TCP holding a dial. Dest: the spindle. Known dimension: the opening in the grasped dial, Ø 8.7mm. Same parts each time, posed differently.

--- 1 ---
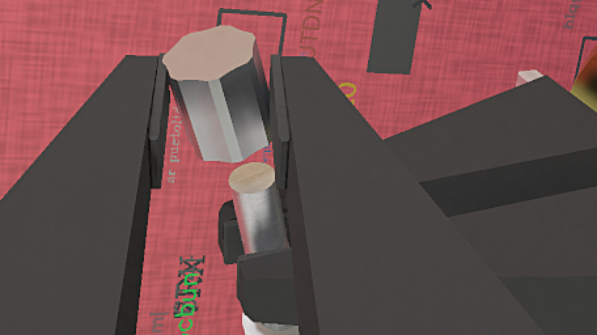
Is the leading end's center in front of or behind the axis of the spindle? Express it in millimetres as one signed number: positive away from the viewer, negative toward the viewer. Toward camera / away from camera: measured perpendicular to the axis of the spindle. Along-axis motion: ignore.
0.9
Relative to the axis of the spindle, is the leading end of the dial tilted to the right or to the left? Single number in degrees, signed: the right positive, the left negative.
3
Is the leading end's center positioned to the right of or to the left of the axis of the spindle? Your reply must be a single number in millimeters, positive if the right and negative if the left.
-1.7
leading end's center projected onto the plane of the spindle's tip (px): (242, 176)
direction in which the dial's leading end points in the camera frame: [0.22, 0.81, 0.55]
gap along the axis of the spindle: 9.4 mm

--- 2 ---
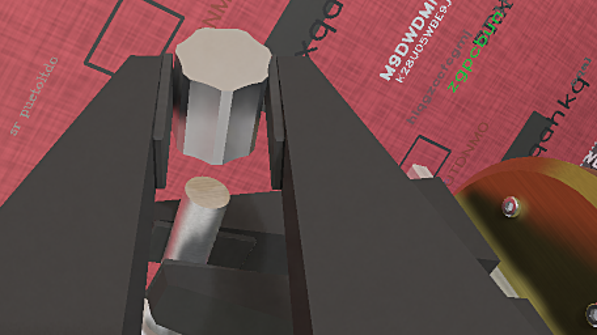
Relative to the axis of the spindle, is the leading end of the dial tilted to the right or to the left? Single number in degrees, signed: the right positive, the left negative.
7
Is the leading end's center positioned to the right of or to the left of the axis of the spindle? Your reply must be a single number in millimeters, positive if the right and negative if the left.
-2.2
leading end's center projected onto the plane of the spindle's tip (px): (195, 189)
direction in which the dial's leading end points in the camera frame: [-0.11, 0.75, 0.65]
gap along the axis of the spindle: 13.4 mm

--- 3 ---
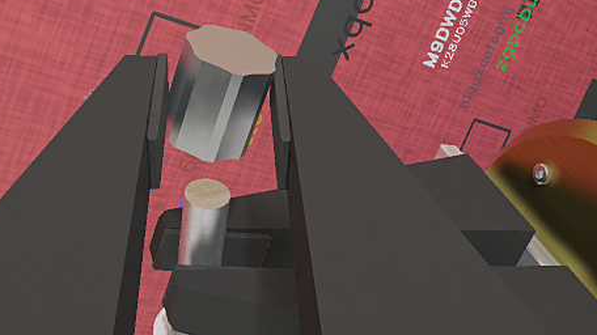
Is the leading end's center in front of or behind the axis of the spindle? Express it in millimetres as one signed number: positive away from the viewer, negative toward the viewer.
-2.5
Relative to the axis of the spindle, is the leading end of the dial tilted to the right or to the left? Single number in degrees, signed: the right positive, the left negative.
-10
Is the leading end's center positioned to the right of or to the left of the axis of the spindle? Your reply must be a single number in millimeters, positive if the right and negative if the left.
-1.7
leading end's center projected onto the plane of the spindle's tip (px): (196, 201)
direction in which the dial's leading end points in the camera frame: [-0.28, 0.84, 0.46]
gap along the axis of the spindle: 14.8 mm

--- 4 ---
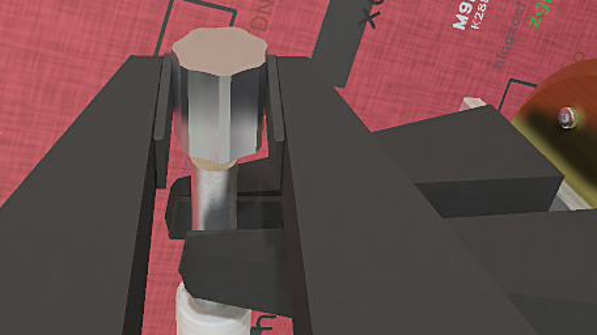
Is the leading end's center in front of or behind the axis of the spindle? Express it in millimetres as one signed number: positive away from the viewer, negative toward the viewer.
-3.4
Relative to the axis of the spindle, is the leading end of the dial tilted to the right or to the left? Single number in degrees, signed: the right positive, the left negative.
0
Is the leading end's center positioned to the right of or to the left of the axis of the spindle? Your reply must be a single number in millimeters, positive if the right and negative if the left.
1.0
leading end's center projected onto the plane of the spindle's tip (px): (219, 168)
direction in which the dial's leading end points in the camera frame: [-0.01, 0.85, 0.52]
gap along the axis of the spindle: 7.1 mm

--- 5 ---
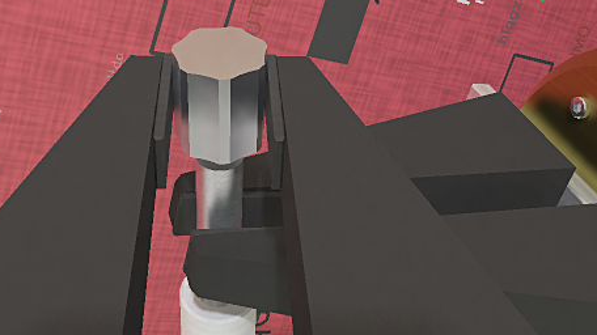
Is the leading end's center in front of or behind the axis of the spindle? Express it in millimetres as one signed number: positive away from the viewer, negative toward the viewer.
0.0
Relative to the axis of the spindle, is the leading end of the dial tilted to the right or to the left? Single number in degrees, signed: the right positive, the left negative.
1
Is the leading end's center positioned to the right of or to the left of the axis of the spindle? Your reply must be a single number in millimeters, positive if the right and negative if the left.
0.1
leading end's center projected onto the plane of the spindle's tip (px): (220, 154)
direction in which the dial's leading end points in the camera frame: [0.00, 0.83, 0.56]
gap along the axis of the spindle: 4.3 mm

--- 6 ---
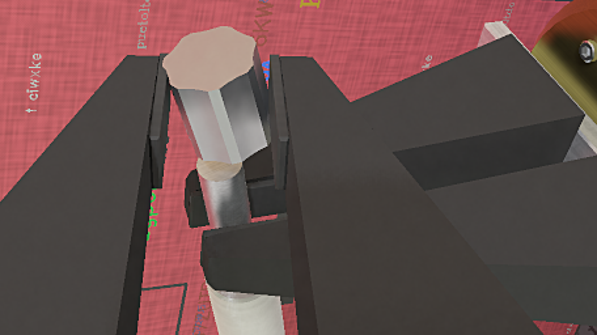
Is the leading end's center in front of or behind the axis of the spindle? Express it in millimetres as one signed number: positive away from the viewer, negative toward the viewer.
-1.7
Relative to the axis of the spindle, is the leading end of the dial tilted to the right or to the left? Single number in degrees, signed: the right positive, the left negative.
6
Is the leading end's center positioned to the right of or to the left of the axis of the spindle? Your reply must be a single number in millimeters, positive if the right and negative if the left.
3.3
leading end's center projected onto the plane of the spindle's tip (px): (238, 166)
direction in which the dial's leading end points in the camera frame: [0.21, 0.74, 0.64]
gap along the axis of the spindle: 9.7 mm
